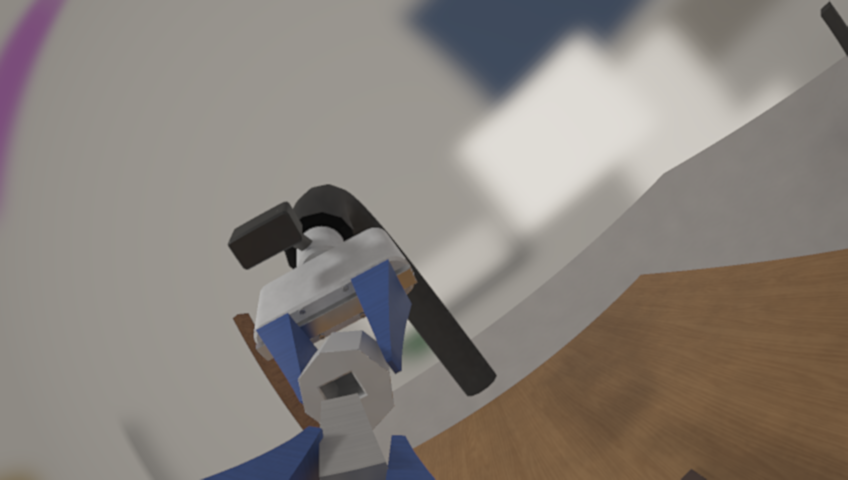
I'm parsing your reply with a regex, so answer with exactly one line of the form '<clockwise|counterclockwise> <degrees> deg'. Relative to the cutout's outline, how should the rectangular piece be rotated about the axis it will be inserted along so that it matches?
counterclockwise 17 deg

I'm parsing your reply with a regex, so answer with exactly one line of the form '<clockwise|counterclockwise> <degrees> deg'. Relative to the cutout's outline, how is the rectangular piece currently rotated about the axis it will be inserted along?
clockwise 17 deg

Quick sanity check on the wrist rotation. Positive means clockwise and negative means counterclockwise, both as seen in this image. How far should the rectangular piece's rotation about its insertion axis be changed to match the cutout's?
-17°

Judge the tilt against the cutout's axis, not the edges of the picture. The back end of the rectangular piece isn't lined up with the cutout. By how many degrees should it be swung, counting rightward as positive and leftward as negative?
-6°

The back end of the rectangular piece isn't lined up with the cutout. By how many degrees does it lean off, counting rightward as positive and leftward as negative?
+6°

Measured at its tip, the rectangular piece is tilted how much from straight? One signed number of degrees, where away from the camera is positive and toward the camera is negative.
+10°

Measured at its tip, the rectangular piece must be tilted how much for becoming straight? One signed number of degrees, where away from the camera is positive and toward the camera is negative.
-10°

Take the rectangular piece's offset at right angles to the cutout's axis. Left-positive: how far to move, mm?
2 mm

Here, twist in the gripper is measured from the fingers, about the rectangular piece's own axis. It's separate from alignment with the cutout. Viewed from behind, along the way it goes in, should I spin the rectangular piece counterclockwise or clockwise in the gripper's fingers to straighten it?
clockwise

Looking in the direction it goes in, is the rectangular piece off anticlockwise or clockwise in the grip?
anticlockwise

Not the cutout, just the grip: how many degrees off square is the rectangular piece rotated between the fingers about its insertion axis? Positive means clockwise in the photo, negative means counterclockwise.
-15°
